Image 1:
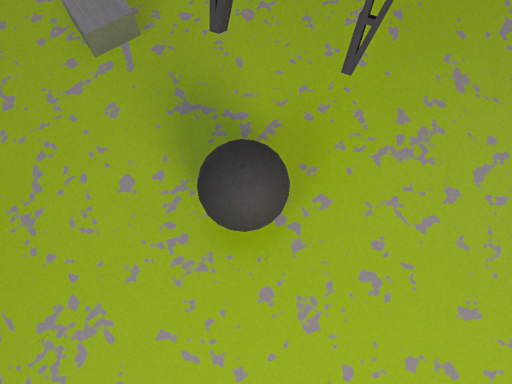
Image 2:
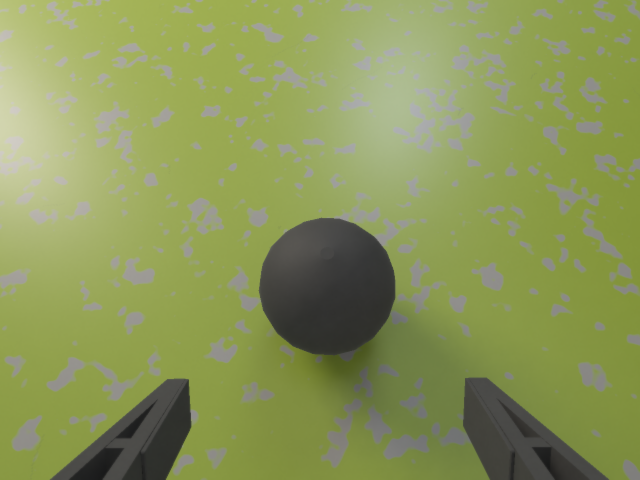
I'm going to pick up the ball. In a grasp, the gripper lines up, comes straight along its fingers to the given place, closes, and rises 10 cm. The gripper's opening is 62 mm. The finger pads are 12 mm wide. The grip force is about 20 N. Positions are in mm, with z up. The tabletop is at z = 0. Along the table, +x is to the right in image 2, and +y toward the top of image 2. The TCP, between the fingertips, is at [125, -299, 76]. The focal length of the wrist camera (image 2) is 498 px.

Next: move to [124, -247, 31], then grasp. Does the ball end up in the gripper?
Yes

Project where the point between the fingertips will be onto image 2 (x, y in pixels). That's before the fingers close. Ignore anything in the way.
[322, 280]

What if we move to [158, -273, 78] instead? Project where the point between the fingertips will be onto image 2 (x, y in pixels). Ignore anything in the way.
[458, 296]

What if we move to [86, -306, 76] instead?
[146, 438]

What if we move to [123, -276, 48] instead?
[319, 346]

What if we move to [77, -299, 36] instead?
[165, 432]
